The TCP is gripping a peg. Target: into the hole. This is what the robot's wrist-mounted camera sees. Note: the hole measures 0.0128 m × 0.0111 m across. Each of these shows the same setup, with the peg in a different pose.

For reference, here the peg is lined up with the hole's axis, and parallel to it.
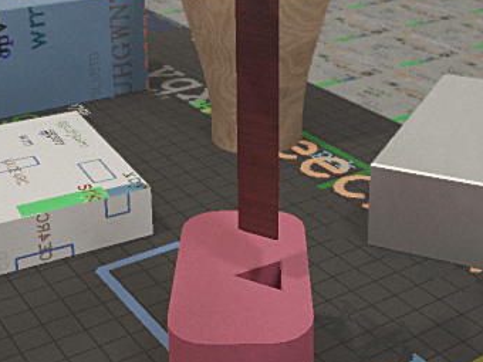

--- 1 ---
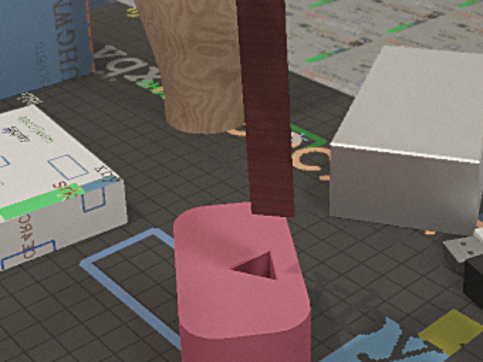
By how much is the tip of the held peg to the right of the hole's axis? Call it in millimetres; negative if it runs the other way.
4.5
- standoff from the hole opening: 20.3 mm

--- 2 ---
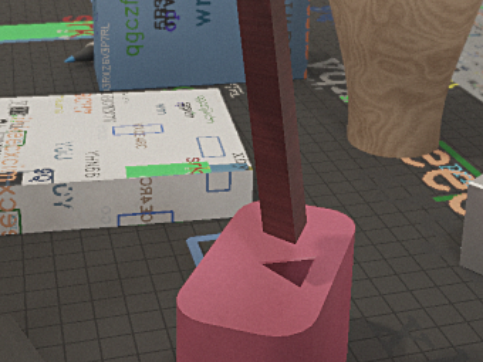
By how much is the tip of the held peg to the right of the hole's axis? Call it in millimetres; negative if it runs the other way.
-1.0
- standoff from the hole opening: 10.0 mm
